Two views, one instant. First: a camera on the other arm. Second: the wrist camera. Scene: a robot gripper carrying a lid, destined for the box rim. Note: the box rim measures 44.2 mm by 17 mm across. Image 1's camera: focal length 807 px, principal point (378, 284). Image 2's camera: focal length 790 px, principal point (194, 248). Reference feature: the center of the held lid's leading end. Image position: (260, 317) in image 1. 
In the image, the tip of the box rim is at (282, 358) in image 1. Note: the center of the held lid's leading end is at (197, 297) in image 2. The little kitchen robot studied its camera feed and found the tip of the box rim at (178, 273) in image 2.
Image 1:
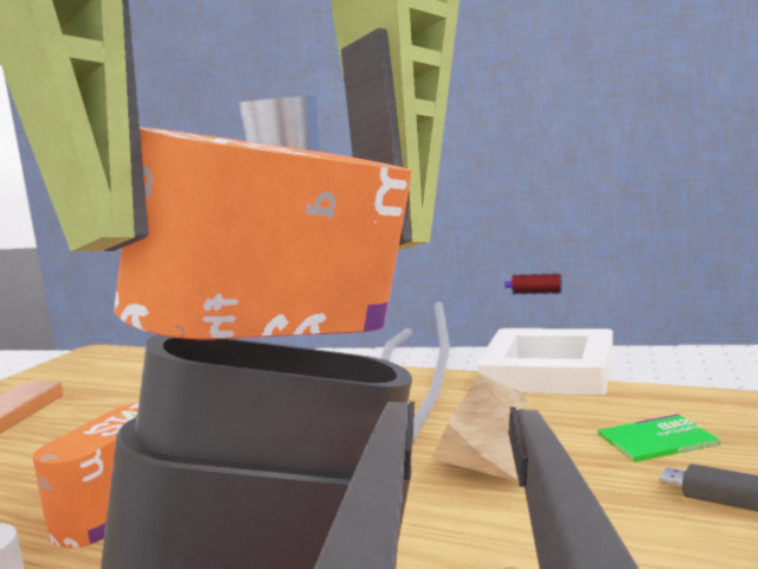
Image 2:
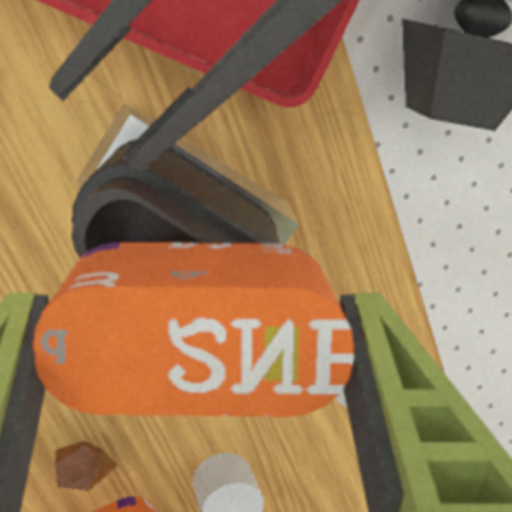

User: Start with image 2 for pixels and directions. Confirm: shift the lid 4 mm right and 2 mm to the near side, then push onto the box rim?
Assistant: Not yet. That move goes the wrong way. Roll the lid 33° clockwise, as seen from its rear end. Shift the lid 4 mm left and 2 mm to the near side. Then slide it straight on.
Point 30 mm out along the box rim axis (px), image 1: (310, 179)
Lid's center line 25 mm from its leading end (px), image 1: (282, 166)
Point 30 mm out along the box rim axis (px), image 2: (168, 326)
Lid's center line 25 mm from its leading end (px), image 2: (193, 346)
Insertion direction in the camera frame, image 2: [0.03, -0.24, 0.97]
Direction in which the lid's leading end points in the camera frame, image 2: [0.03, -0.24, 0.97]
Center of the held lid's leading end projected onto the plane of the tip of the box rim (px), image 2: (198, 287)
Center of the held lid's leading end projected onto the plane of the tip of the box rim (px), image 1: (254, 354)

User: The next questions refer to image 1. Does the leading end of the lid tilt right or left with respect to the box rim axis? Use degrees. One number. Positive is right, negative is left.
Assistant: 0
